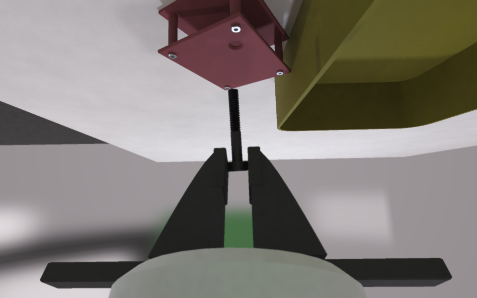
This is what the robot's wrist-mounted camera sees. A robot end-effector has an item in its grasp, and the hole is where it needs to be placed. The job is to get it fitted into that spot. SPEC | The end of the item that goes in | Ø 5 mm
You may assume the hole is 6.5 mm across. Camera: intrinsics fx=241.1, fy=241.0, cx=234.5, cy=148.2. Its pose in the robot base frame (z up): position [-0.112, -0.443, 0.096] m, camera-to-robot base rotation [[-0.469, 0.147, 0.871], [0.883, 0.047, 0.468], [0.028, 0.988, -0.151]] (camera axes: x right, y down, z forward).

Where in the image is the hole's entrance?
(235,45)
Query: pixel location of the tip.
(233,90)
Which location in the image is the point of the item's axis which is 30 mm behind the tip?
(237,154)
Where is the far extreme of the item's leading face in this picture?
(233,91)
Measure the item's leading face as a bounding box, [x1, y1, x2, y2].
[227, 88, 238, 91]
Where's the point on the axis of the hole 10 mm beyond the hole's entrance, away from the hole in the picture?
(236,63)
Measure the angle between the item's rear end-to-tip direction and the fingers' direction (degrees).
37°
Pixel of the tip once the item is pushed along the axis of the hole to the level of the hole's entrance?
(231,36)
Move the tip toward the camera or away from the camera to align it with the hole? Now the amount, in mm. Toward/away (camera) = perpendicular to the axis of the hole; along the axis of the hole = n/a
Away, 8 mm
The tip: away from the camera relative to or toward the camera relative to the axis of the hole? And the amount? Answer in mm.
Toward, 8 mm
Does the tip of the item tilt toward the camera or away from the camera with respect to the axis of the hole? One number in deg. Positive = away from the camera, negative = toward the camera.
-3
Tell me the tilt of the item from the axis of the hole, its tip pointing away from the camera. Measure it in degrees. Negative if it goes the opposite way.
-3
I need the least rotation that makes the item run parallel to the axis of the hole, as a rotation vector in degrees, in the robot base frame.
[3, -2, 0]
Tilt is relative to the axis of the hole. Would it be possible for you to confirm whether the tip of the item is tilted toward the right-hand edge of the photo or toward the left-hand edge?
It is tilted toward the left-hand edge.
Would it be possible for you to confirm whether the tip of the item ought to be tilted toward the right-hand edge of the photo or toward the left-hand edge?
It ought to be tilted toward the right-hand edge.
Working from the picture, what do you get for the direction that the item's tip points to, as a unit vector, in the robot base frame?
[-0.04, -0.06, -1.00]
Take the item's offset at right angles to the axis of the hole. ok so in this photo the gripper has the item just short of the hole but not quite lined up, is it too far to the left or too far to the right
too far to the left
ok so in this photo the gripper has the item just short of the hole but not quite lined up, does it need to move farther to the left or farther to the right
farther to the right
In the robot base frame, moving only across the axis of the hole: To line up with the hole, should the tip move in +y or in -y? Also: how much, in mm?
+y, 5 mm
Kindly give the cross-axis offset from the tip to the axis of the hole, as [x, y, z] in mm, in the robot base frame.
[5.8, 5.5, 0.0]
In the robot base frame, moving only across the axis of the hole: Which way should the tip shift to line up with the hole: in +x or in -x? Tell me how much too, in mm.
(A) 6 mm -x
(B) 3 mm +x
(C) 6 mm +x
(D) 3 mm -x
C
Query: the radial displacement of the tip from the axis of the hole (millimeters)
8 mm
